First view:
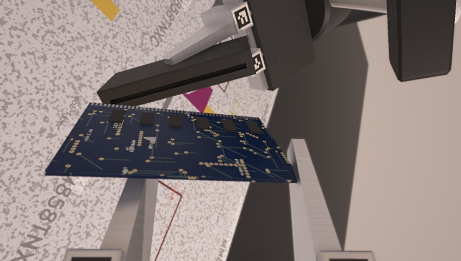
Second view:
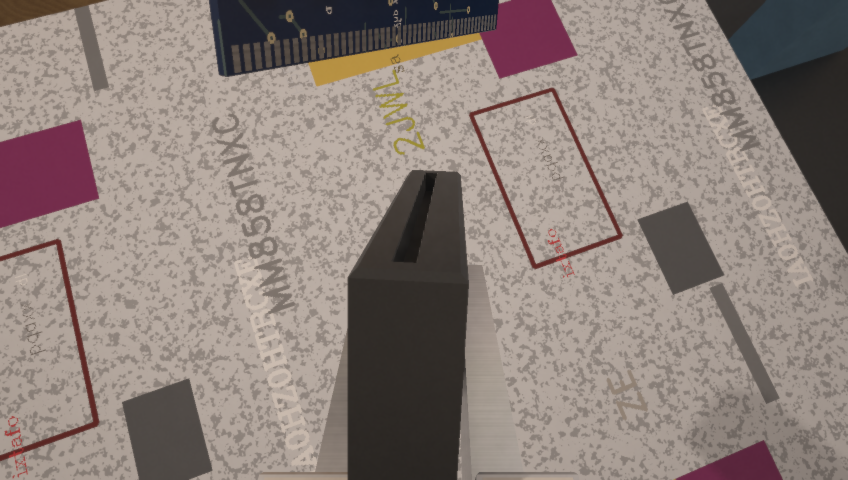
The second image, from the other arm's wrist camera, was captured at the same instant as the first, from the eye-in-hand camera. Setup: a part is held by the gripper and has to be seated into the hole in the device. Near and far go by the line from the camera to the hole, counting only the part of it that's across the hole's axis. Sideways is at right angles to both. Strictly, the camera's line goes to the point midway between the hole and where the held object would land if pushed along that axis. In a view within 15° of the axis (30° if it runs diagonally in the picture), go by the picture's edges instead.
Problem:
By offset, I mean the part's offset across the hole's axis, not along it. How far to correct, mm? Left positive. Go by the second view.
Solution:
-5.3 mm
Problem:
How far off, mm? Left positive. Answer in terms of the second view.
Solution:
5.3 mm
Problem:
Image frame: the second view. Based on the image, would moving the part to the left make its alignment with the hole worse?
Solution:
Yes
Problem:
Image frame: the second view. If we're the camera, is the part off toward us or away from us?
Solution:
toward us
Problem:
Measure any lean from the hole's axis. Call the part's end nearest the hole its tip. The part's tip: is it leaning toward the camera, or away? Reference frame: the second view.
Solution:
away
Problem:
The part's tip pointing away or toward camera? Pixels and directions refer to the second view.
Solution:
away
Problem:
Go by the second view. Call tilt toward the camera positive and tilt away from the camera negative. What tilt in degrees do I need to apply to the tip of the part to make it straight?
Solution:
+12°
